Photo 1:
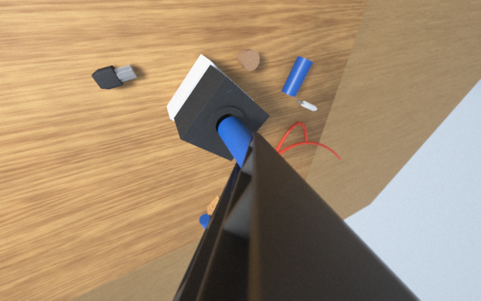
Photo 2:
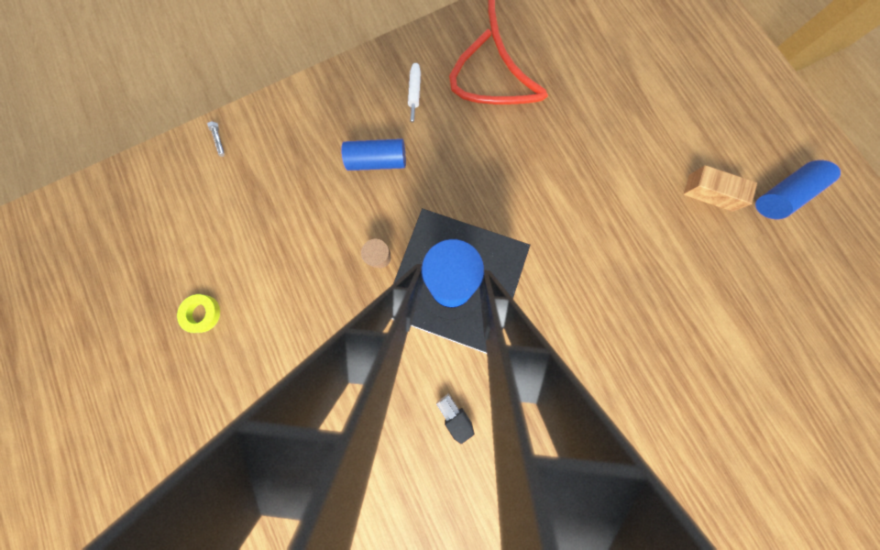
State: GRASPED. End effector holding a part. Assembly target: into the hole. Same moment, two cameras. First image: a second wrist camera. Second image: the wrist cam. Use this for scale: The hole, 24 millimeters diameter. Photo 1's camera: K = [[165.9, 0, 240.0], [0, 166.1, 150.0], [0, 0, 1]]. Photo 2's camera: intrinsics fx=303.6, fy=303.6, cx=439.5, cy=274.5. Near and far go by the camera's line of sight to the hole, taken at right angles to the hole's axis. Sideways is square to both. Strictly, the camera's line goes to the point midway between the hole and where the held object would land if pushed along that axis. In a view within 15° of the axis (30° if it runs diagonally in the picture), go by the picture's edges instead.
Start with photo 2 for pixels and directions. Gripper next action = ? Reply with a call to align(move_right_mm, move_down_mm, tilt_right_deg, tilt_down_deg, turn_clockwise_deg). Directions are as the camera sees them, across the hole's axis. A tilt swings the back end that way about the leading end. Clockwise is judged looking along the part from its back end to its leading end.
align(0.0, 0.0, 0, 0, 0)
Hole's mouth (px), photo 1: (227, 125)
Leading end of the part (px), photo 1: (230, 128)
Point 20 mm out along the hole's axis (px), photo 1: (235, 135)
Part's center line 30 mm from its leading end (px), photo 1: (243, 146)
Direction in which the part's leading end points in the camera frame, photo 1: [-0.42, -0.58, 0.70]
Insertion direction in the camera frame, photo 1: [-0.42, -0.58, 0.69]
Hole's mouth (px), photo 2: (451, 286)
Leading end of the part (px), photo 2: (451, 285)
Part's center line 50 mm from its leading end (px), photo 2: (452, 269)
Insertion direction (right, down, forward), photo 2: [0.03, 0.15, 0.99]
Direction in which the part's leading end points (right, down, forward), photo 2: [0.03, 0.15, 0.99]
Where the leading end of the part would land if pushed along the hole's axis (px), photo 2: (451, 286)
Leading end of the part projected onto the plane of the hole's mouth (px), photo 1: (227, 125)
